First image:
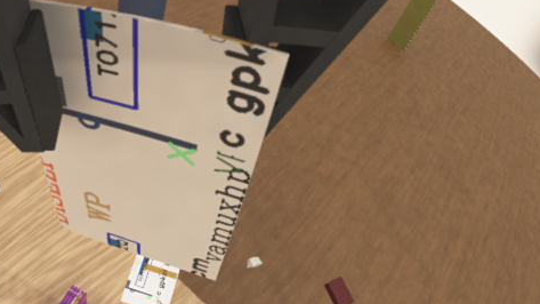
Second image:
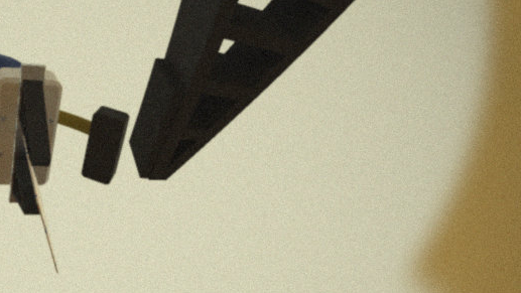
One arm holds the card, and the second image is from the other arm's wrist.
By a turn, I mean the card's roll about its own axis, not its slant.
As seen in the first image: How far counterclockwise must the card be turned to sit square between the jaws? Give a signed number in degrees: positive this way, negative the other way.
20

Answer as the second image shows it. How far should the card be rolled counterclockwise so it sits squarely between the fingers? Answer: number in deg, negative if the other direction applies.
-20

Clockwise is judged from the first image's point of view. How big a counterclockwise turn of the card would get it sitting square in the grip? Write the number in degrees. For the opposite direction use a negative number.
20

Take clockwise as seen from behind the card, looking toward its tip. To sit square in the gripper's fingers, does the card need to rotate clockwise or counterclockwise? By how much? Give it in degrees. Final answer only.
20° counterclockwise
